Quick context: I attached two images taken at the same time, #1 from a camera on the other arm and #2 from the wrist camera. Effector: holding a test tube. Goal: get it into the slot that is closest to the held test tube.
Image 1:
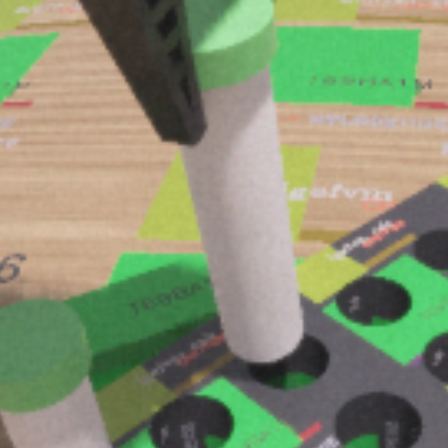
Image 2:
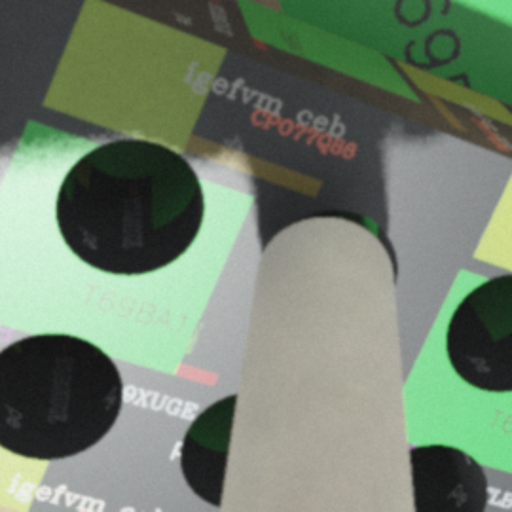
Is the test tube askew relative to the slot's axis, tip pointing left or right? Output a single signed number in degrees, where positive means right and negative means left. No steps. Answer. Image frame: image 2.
10
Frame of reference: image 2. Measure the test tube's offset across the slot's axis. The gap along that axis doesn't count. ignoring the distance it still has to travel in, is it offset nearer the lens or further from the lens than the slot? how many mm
nearer the lens, 4 mm
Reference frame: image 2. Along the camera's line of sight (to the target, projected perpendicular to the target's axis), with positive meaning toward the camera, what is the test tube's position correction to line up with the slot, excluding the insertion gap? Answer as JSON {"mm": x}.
{"mm": -4}
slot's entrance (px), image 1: (288, 359)
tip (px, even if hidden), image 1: (264, 333)
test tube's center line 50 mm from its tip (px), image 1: (232, 158)
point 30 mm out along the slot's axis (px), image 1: (278, 252)
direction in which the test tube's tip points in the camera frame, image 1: [0.04, 0.55, 0.83]
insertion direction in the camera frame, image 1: [0.02, 0.69, 0.73]
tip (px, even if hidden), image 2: (324, 276)
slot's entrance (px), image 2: (330, 274)
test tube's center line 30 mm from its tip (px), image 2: (320, 423)
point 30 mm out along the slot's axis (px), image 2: (374, 396)
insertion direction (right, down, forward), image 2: [-0.22, -0.25, 0.94]
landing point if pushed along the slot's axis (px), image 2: (314, 247)
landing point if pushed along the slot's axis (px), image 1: (267, 361)
